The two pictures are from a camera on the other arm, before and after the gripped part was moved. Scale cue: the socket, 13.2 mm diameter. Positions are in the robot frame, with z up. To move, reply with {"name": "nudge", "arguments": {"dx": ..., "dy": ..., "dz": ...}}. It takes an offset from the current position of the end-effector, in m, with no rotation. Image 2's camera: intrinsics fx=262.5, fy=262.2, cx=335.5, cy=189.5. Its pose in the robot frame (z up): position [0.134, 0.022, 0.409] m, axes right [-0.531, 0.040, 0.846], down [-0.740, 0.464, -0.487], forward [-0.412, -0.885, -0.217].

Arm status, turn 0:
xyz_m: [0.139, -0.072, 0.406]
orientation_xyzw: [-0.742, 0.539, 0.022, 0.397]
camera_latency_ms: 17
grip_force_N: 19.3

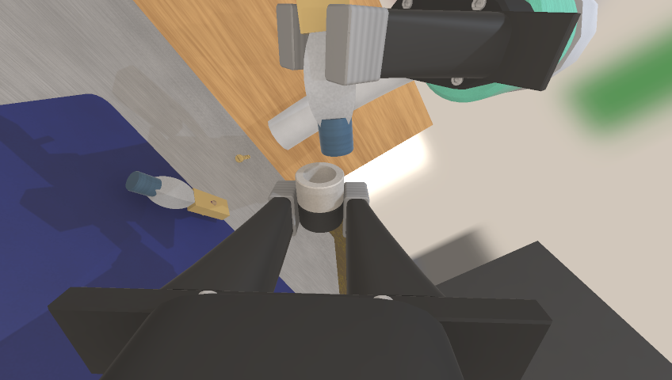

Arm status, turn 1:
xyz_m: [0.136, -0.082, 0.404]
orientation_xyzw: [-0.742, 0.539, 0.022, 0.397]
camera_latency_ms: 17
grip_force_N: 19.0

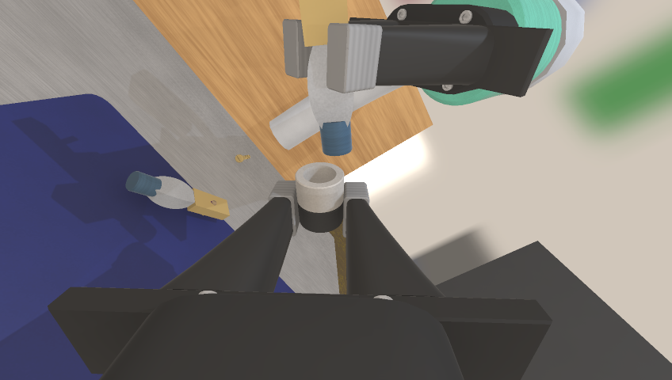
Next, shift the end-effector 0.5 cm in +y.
{"name": "nudge", "arguments": {"dx": 0.000, "dy": 0.005, "dz": 0.000}}
